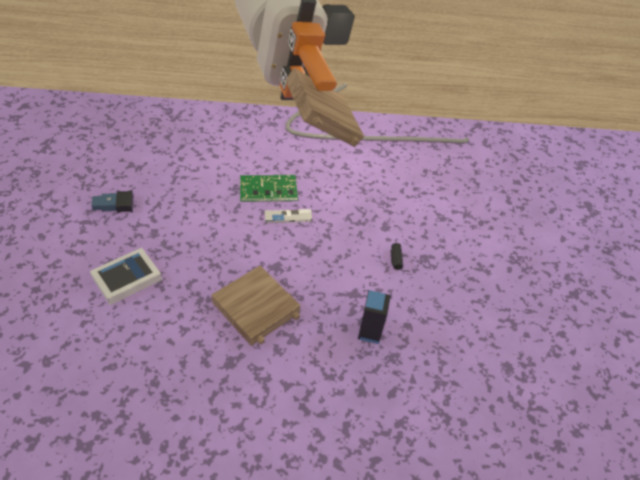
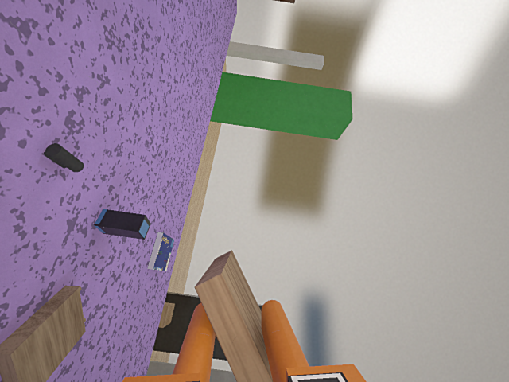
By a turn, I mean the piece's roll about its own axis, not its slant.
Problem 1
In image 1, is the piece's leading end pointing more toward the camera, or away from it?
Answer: toward

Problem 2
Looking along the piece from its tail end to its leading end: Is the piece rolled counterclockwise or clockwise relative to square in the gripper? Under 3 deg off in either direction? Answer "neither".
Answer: counterclockwise

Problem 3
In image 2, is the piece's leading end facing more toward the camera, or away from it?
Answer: away

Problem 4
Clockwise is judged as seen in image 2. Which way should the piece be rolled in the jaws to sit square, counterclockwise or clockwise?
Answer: clockwise

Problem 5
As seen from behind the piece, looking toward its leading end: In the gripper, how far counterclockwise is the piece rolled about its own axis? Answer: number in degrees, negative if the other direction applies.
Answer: 26
